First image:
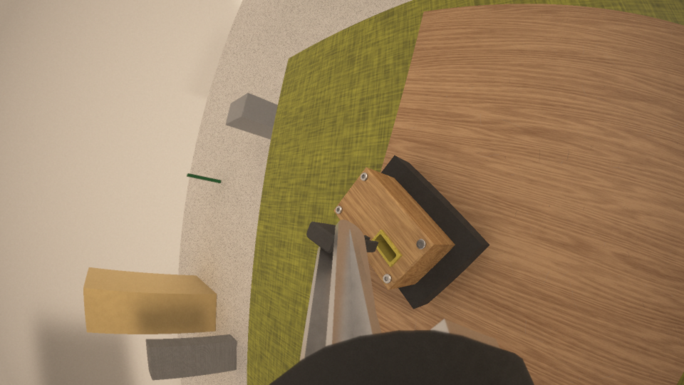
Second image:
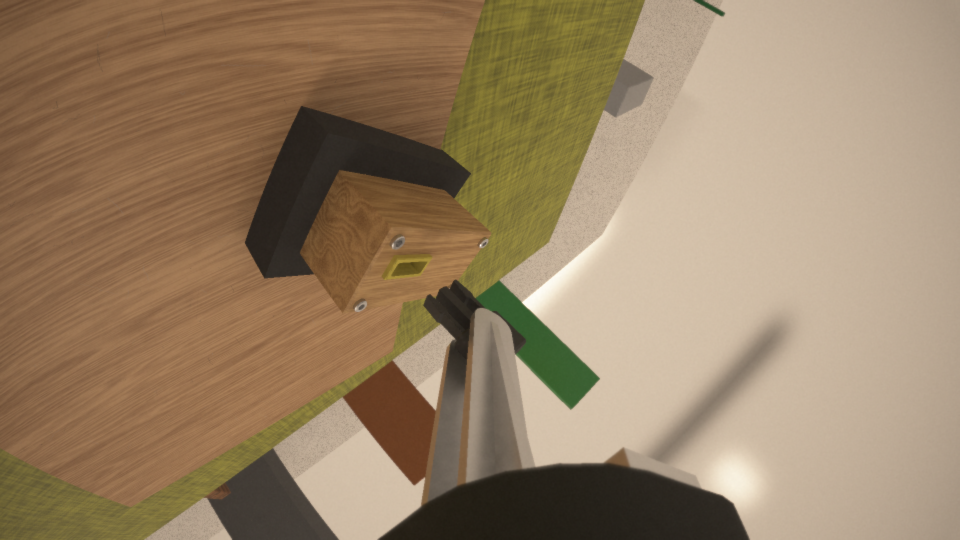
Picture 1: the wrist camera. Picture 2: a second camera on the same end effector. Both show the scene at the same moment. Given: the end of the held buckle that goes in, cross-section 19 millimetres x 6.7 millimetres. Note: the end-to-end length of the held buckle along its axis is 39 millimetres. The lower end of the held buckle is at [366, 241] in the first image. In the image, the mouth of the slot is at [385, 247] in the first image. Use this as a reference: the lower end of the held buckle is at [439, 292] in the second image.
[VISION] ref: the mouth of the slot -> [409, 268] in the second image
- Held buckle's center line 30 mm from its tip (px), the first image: [331, 238]
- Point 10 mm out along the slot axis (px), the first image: [376, 247]
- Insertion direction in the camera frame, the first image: [0.68, 0.16, 0.72]
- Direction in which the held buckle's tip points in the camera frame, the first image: [0.69, 0.18, 0.70]
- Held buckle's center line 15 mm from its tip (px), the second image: [464, 317]
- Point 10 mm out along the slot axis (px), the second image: [424, 284]
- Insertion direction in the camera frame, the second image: [-0.68, -0.66, 0.32]
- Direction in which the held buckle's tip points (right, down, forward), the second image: [-0.69, -0.66, 0.29]
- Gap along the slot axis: 15.1 mm
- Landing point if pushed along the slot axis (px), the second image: [417, 268]
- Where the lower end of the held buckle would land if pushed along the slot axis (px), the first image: [380, 242]
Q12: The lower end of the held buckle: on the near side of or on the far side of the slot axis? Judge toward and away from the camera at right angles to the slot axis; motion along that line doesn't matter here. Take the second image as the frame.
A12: Far side
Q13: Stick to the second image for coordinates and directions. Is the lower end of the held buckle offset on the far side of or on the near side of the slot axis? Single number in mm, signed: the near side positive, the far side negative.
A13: -4.4
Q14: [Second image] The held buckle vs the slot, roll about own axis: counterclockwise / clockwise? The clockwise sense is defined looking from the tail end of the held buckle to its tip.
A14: Counterclockwise
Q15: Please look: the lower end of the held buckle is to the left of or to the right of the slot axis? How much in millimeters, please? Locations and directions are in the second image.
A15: Right, 2.5 mm
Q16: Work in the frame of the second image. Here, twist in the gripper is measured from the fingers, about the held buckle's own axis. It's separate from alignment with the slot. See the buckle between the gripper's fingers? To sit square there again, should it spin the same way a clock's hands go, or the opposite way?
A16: It should spin the same way as a clock's hands, by 22.8°.
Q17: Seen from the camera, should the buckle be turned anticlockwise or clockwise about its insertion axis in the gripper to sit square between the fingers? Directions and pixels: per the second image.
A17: Clockwise
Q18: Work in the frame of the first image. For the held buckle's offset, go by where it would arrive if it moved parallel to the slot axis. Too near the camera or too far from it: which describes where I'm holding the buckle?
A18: Too far from it.
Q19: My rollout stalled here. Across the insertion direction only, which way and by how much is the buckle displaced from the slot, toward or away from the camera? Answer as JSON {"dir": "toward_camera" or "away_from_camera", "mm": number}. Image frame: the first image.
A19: {"dir": "away_from_camera", "mm": 3.5}
